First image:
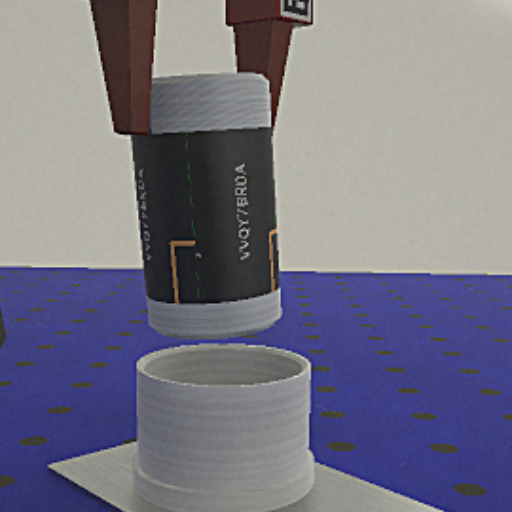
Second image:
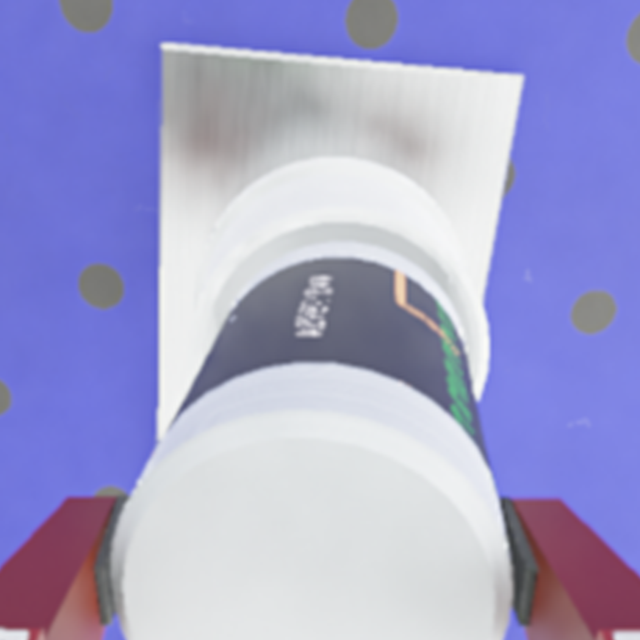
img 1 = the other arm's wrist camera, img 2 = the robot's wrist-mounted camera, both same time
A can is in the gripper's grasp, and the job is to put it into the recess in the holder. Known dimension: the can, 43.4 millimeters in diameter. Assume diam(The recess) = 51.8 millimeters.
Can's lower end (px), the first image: (215, 323)
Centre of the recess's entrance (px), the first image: (224, 363)
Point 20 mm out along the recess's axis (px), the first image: (224, 302)
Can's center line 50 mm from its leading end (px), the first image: (204, 168)
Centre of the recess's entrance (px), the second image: (337, 361)
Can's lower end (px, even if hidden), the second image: (341, 365)
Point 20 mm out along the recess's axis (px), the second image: (341, 402)
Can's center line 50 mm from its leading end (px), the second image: (322, 493)
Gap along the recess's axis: 12.6 mm
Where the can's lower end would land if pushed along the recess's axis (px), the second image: (338, 341)
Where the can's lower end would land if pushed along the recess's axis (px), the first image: (215, 360)
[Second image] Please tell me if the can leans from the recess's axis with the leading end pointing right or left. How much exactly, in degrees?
Right, 5°
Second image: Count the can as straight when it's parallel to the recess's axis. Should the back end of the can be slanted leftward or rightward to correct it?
It should be slanted rightward.
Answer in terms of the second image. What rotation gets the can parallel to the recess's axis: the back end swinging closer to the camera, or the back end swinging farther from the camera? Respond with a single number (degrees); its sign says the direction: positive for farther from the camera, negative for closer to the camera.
2
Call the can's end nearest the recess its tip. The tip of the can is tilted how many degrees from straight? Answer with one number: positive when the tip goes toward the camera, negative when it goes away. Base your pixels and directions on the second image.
-2°
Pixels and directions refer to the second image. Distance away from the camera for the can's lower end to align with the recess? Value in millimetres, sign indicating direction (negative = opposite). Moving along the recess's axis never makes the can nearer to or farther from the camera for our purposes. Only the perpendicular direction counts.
4.0
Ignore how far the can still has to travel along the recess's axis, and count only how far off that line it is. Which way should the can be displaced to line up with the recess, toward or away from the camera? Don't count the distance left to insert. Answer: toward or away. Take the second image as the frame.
away
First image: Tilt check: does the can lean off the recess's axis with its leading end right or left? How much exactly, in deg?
Right, 4°
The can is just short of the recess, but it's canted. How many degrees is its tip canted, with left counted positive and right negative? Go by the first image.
-4°
